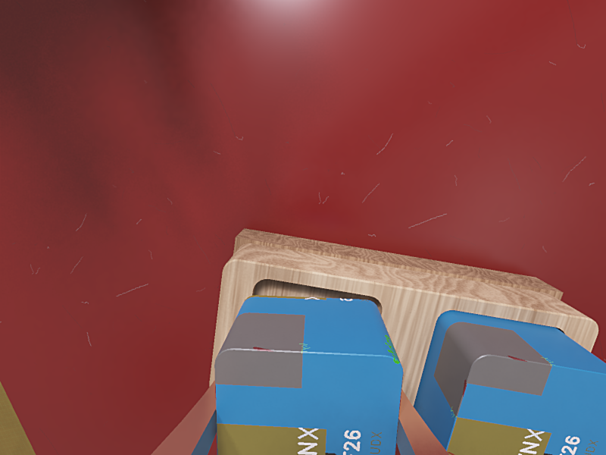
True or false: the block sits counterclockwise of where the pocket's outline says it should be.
True.

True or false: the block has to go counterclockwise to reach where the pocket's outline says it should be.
False.
